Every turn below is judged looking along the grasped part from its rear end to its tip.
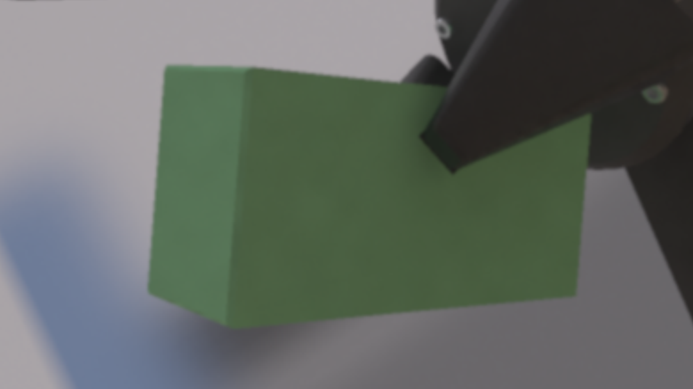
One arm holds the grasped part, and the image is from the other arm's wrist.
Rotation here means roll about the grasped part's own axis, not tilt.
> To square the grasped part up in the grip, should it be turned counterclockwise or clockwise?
Clockwise
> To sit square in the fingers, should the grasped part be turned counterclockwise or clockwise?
Clockwise
